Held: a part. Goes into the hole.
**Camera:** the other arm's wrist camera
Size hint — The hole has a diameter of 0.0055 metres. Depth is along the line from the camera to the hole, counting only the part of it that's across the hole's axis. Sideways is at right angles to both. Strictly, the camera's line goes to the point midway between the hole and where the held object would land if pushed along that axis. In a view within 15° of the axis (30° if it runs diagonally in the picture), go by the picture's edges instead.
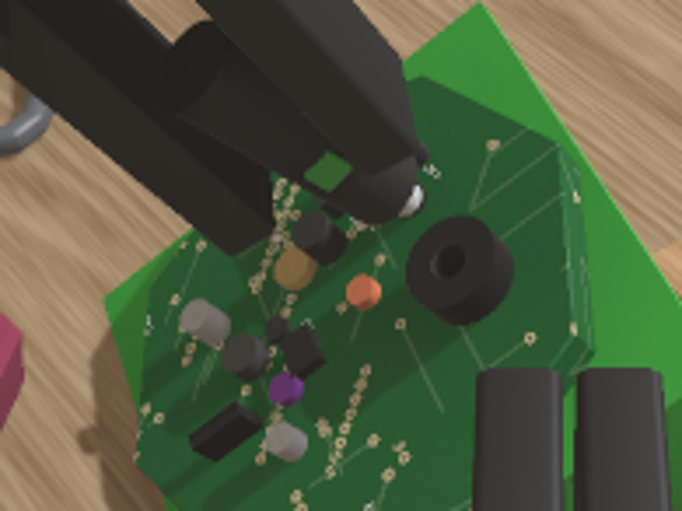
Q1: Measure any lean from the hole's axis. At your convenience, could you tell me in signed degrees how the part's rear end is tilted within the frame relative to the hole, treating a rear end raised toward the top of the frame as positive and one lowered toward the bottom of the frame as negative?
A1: -8°
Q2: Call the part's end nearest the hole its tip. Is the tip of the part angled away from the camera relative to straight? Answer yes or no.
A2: no
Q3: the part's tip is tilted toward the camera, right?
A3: yes
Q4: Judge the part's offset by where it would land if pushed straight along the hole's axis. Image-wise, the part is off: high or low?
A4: High
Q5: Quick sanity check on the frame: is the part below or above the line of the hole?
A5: Above
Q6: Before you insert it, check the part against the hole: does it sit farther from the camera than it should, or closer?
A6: Farther
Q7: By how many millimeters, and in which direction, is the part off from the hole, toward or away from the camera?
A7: 4.5 mm away from the camera
